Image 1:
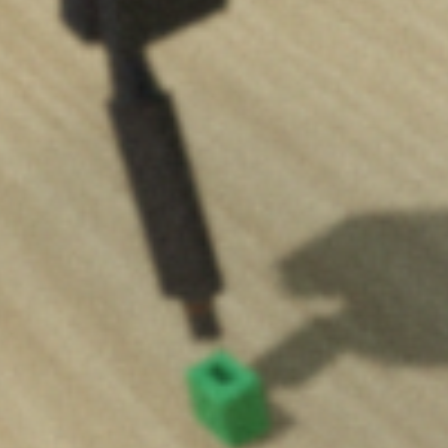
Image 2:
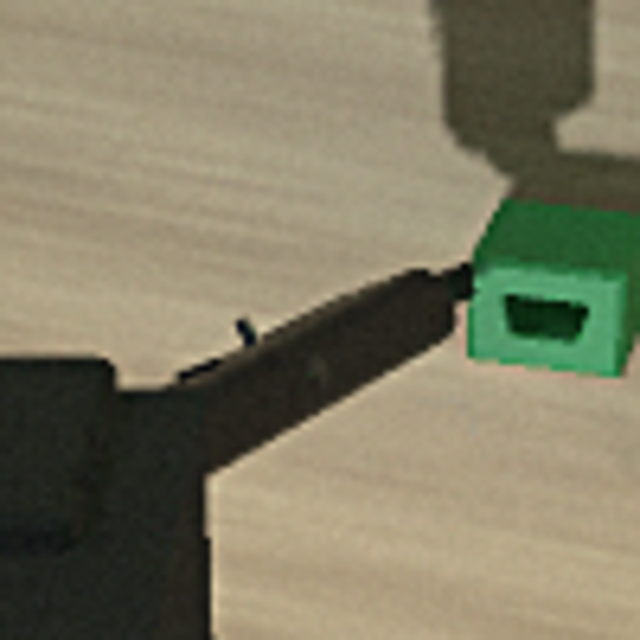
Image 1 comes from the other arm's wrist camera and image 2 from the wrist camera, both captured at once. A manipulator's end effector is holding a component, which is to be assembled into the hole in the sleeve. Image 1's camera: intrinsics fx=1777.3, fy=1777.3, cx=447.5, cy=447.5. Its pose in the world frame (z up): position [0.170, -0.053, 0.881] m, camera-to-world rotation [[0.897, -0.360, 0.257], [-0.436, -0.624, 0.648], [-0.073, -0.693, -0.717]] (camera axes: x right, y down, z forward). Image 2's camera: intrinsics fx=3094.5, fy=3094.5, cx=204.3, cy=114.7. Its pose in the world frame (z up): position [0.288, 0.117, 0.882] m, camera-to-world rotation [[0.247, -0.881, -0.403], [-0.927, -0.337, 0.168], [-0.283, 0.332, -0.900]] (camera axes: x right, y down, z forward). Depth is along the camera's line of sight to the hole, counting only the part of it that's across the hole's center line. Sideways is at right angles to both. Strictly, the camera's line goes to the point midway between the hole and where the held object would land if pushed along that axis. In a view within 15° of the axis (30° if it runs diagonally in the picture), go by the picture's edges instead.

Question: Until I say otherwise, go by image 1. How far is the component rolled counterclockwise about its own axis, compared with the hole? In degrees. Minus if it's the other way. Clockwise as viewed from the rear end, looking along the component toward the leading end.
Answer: +30
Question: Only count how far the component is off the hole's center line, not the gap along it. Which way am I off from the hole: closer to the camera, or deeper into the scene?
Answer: Deeper into the scene.
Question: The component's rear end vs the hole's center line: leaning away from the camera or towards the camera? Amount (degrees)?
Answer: 16 degrees away
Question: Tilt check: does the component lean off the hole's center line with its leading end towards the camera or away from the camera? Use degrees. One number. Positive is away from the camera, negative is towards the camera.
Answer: -16
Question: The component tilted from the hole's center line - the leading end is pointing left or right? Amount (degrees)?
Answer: 3 degrees right
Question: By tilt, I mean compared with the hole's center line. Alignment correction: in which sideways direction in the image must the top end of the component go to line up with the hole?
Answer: Right
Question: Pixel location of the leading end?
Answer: [206, 339]
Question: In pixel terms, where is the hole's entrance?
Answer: [221, 373]
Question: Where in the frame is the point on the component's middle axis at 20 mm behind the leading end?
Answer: [169, 207]
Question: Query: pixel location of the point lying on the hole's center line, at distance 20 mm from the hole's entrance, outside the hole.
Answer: [196, 261]
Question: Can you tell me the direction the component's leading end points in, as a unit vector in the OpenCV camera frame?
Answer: [0.18, 0.85, 0.50]
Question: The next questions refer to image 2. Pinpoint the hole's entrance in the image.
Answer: [544, 319]
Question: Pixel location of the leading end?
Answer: [445, 288]
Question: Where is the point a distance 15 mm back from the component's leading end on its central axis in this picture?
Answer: [317, 358]
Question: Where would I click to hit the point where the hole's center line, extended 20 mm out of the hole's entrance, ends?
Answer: [475, 466]
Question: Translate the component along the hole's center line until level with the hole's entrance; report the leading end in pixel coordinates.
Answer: [450, 279]
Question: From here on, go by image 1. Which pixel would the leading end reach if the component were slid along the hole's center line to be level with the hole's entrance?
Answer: [208, 347]
